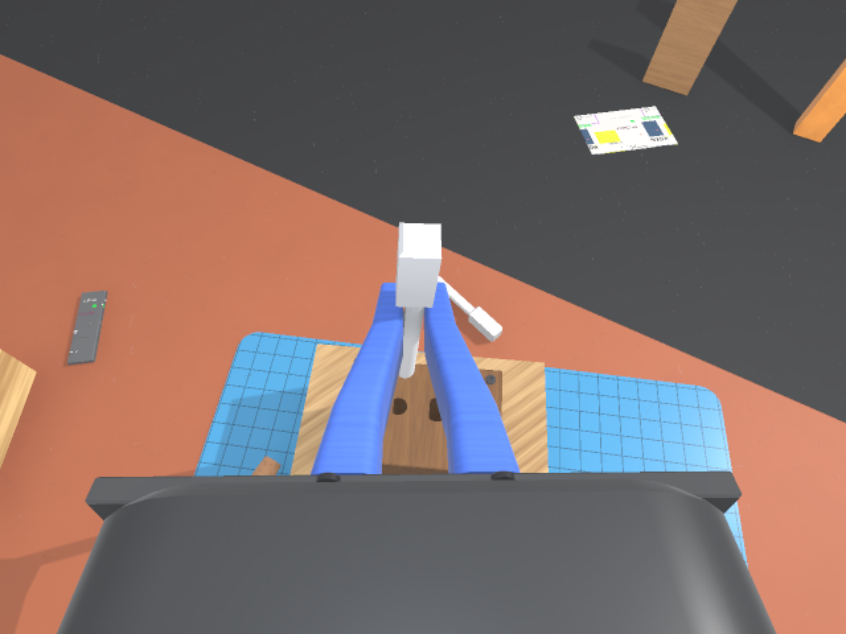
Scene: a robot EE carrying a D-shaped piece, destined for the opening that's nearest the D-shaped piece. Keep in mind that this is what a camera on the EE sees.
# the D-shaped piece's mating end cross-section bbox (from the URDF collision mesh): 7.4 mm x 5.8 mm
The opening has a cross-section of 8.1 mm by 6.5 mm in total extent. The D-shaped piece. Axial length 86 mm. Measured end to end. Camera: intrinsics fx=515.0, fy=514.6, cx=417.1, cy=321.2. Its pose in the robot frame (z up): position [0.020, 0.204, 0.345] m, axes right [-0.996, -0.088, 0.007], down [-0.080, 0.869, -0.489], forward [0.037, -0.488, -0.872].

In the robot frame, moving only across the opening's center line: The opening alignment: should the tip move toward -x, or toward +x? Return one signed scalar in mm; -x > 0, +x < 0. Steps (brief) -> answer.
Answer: Move to the right ≈ -3.6 mm, along [-0.99, -0.16, 0.00]
Move further from the camera ≈ 0.4 mm, along [0.16, -0.99, 0.00]
x: -3.6 × -0.99 + 0.4 × 0.16 = 3.6 mm
=> -3.6

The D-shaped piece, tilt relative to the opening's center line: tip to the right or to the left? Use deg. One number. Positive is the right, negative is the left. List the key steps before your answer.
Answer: Tip at (404, 369)
50 mm back along its center line: (412, 308)
If it were straight, that would be at (402, 302)
The difference has a component of 9.3 px to the right
At about 3.3 px/mm, that's 9.3 / 3.3 = 2.8 mm
Its rear end leans asin(2.8 / 50) = 3° that way, so its tip points to the left
=> -3

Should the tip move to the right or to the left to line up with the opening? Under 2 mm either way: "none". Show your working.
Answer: Tip at (404, 369), opening at (398, 406)
Gap along the axis ≈ 41.7 mm
Pushed straight in, it lands at (406, 406)
Its miss has a component of 7.9 px to the right
Scale that way ≈ 2.18 px/mm
Offset = 7.9 / 2.18 = 3.6 mm
=> left

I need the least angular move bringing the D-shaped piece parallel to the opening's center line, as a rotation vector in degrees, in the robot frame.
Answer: [2, 4, 0]

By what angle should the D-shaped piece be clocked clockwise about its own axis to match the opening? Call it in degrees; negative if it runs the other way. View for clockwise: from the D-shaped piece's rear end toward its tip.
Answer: 6

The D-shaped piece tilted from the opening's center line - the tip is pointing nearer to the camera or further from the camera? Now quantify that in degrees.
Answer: further, 2°

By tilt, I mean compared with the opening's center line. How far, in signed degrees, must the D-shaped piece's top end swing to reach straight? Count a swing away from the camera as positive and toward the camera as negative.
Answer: +2°

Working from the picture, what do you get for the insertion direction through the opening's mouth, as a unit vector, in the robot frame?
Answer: [0.00, 0.00, -1.00]
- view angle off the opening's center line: 20°
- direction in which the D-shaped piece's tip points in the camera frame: [-0.07, 0.45, 0.89]
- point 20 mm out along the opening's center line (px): (397, 390)
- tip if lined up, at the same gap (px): (395, 369)
